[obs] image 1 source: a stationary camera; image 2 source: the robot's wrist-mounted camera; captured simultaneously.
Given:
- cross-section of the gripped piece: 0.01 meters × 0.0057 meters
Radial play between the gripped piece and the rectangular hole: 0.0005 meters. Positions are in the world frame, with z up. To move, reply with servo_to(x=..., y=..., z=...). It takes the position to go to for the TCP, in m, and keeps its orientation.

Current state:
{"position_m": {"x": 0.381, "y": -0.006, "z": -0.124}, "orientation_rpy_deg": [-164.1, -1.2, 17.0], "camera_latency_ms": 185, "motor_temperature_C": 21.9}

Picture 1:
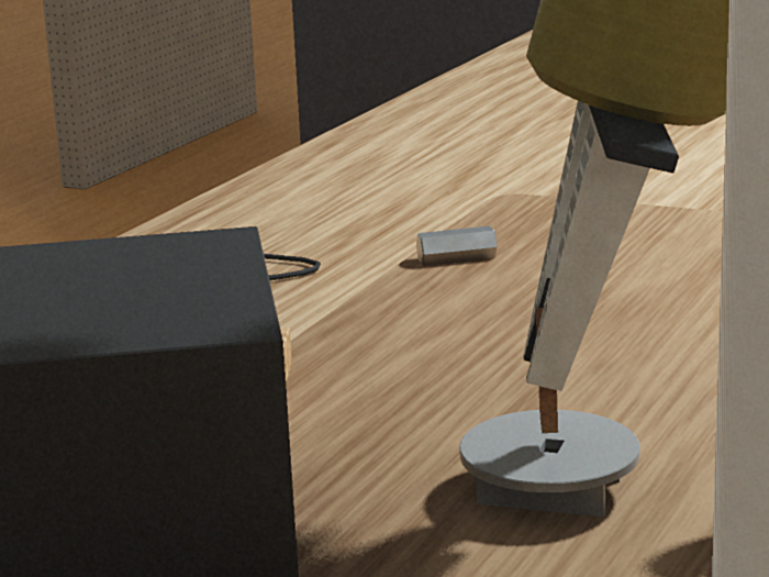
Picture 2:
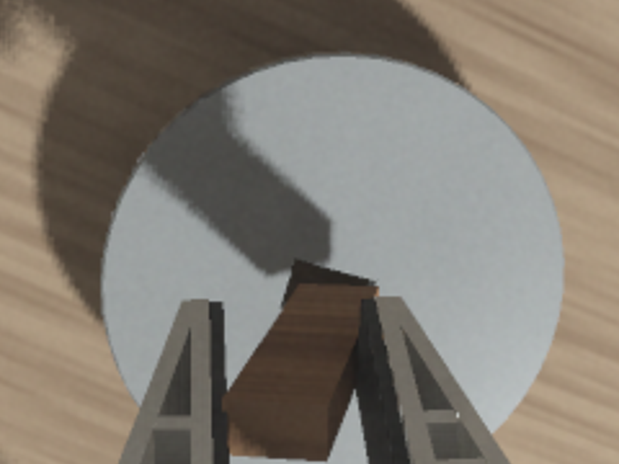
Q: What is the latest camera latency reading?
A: 185 ms
